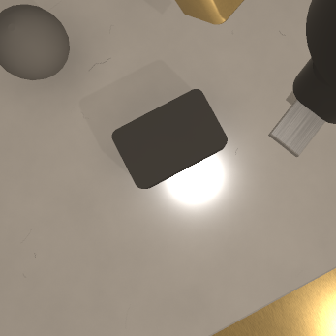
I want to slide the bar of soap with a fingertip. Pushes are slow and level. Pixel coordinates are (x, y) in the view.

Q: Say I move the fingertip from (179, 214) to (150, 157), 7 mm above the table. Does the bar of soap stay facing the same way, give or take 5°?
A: No.
